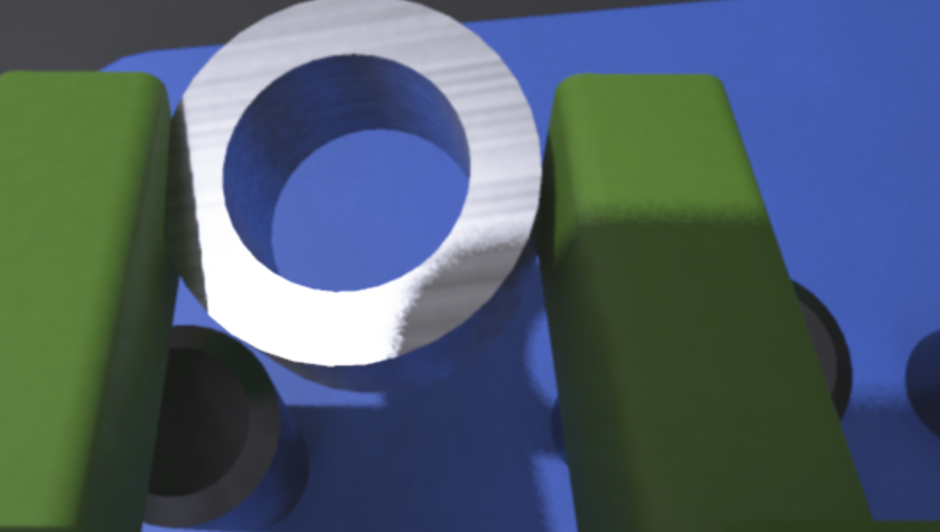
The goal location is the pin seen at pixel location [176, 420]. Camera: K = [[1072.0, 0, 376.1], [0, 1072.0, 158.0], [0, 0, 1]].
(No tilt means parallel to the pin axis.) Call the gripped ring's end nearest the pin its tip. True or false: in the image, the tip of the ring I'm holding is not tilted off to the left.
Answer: True

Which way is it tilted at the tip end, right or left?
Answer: right

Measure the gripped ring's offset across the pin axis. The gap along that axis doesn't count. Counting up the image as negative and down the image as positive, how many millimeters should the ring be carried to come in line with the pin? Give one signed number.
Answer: +12.7 mm

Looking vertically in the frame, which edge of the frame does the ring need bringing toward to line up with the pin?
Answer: The bottom edge

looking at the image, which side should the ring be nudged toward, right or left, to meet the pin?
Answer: left

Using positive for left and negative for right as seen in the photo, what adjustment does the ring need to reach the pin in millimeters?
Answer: +13.9 mm
